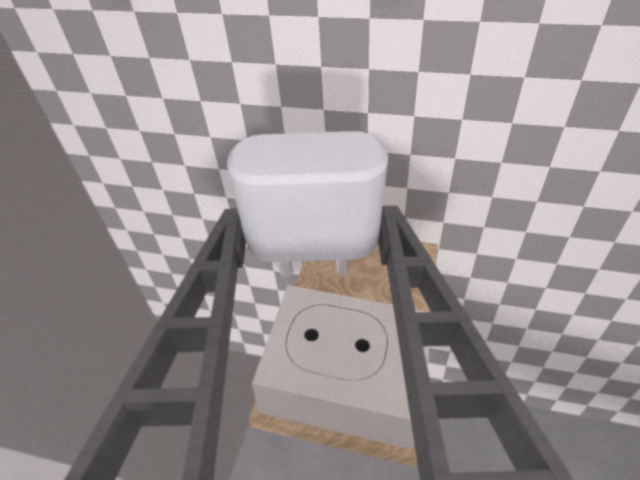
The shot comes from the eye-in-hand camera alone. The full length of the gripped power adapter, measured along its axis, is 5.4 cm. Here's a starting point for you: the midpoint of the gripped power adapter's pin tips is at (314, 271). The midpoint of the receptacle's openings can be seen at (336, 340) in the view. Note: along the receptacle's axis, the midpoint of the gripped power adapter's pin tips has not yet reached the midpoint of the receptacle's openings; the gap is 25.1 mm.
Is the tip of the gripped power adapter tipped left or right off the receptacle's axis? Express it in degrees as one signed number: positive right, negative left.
1
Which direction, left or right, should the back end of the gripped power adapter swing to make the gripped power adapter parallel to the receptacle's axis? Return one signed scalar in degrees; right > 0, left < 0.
1
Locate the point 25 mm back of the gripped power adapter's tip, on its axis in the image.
(311, 225)
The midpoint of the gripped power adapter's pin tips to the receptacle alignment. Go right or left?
right
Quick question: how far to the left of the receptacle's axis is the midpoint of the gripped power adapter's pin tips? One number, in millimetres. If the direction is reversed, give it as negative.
8.2
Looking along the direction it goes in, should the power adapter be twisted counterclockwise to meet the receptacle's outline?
No.
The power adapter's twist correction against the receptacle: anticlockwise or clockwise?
The twist correction is clockwise.
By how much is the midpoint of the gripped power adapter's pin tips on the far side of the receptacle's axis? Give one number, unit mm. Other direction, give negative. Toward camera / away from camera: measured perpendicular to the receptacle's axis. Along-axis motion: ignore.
11.4
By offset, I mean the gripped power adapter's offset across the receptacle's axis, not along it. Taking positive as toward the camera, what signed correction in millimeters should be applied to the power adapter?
+11.4 mm
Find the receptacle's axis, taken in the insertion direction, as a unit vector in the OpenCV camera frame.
[0.00, 0.69, 0.73]
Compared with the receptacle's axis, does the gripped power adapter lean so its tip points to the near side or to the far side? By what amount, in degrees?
6 degrees to the far side
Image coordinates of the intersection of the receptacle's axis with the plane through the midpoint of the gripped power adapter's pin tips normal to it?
(338, 299)
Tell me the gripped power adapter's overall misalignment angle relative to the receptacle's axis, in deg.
6
